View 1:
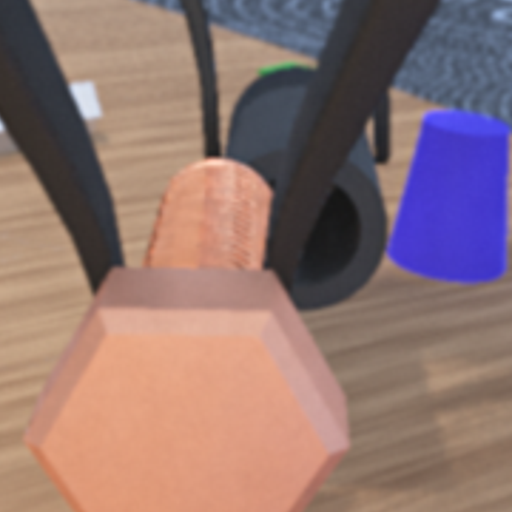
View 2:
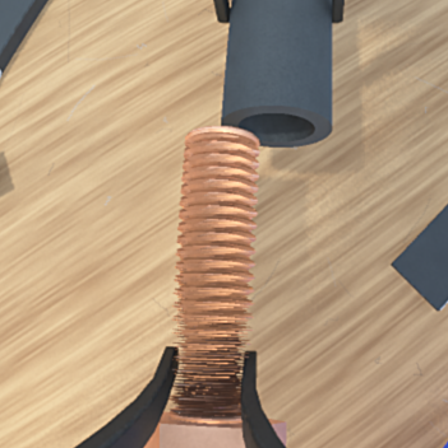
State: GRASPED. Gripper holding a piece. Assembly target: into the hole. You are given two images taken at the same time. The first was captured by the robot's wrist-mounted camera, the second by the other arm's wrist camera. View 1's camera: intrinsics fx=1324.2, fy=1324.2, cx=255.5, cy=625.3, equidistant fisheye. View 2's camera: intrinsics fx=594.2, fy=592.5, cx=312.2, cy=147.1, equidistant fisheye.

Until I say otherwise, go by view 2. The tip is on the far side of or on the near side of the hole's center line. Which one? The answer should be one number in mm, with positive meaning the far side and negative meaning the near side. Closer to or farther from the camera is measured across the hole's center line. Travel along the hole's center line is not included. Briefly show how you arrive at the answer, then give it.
View 2: tip at (222, 139), hole at (276, 128)
View 1: tip at (218, 214), hole at (300, 230)
Let g be the gap along the axis, d the offset away from view 2's camera, and s the offset to the right in view 2
s ≈ -13.9 mm
In view 2 it looks 3.2 mm out along the axis: 0.93 g + 0.38 d + 0.02 s = 3.2
In view 1 it looks -3.3 mm out along the axis: 0.31 g + 0.94 d + 0.11 s = -3.3
Solving: g = 5.2 mm, d = -3.6 mm
Answer: -3.6
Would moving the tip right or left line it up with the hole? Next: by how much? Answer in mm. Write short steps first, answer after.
Tip at (222, 139), hole at (276, 128)
Gap along the axis ≈ 5.2 mm
Pushed straight in, it lands at (224, 120)
Its miss has a component of 52.8 px left
Scale that way ≈ 3.79 px/mm
Offset = 52.8 / 3.79 = 13.9 mm
Answer: right, 13.9 mm
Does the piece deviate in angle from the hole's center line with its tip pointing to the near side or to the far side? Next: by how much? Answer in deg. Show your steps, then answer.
If it were straight, the piece would be seen about 69° from end-on
It's seen about 69° from end-on
Its rear end leans 69 - 69 = 0°
Answer: 0 deg
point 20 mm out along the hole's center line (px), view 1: (302, 270)
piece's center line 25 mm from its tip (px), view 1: (211, 264)
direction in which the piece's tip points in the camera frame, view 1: [0.02, -0.58, 0.82]
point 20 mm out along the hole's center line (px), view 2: (273, 200)
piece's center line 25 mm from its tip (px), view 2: (216, 234)
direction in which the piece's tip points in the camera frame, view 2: [0.01, -0.94, 0.35]
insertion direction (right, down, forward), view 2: [0.01, -0.94, 0.35]
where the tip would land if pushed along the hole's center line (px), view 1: (220, 205)
